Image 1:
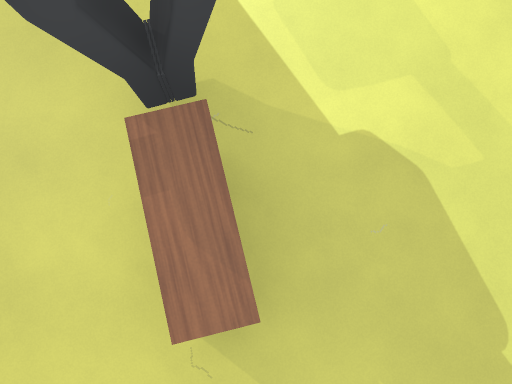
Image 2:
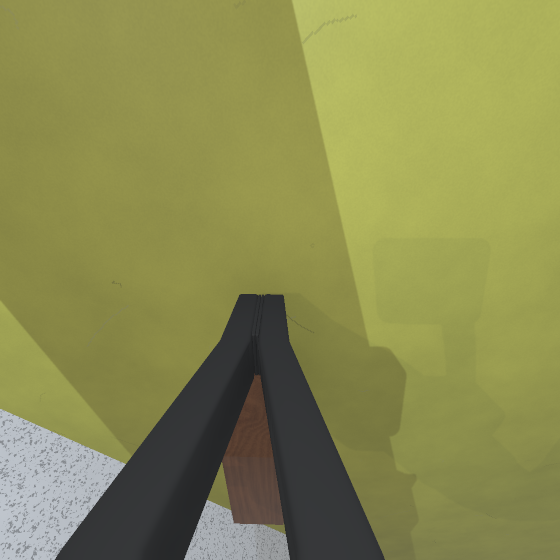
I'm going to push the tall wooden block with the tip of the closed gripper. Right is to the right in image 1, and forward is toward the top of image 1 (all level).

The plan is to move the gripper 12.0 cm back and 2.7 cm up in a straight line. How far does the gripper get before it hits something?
About 2.1 cm
